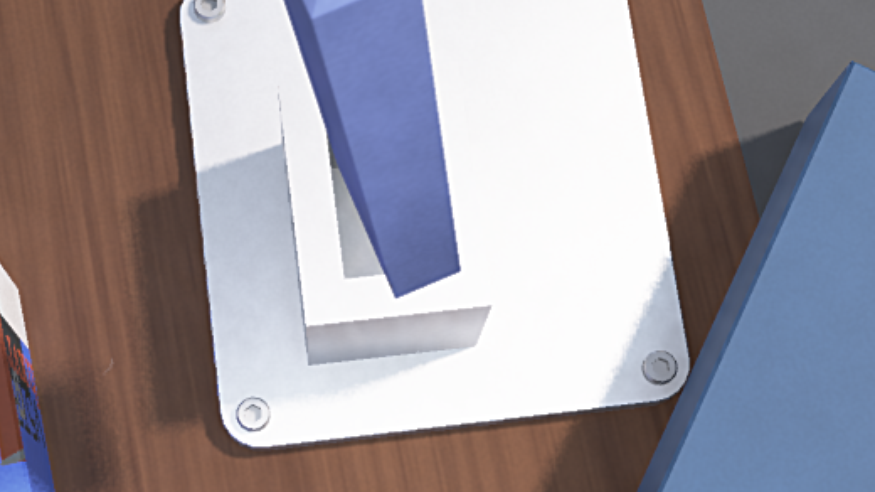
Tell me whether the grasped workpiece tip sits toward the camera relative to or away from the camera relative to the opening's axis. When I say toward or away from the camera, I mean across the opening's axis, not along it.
toward
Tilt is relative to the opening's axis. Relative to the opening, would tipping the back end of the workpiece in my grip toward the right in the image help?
Yes
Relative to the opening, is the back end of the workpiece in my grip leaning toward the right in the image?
No
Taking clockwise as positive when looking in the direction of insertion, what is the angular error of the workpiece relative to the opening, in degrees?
-15°
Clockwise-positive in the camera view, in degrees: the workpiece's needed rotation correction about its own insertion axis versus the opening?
15°
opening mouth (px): (383, 191)
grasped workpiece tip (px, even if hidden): (399, 219)
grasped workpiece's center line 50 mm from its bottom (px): (362, 68)
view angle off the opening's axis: 19°
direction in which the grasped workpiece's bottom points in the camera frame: [0.11, 0.25, 0.96]
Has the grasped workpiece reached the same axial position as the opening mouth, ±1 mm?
no
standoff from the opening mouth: 0.0279 m
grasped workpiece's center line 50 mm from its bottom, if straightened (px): (420, 74)
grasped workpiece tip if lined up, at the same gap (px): (390, 125)
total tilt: 7°
